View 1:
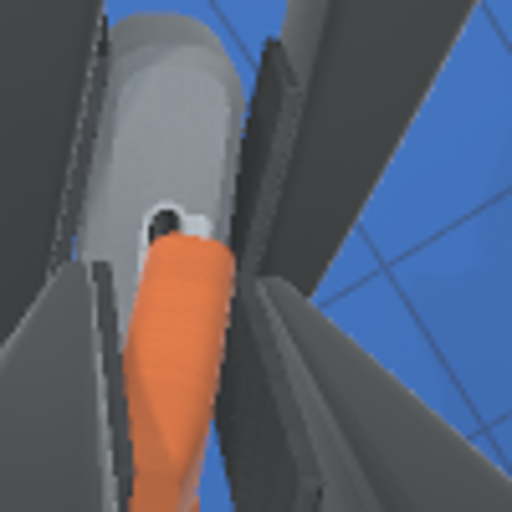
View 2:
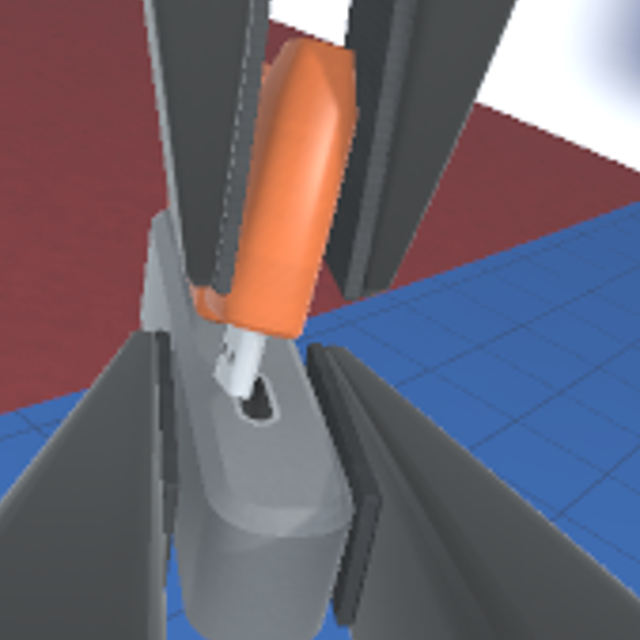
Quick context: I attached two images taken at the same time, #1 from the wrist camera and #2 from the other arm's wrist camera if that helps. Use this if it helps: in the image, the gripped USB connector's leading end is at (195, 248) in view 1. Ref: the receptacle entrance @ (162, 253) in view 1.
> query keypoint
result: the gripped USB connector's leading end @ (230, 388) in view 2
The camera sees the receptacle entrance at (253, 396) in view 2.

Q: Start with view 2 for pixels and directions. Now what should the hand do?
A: Swing the gripped USB connector's rear end 6 degrees left and 19 degrees closer to the camera, pivoting on its tip. Shift the gripped USB connector 2.4 mm right and 2.0 mm farther from the camera. Then push it straight in.
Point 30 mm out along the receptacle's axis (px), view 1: (192, 390)
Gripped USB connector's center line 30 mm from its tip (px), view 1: (149, 472)
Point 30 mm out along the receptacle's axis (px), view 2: (300, 112)
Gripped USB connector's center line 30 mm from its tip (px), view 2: (308, 91)
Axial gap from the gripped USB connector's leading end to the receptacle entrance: 1.7 mm
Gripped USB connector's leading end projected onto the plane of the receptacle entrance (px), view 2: (228, 402)
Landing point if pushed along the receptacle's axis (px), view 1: (193, 242)
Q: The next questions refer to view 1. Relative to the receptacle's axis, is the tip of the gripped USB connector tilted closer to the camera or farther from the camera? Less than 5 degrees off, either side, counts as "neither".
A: Closer
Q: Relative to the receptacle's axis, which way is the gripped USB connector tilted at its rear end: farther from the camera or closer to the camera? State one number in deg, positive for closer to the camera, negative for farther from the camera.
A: -13
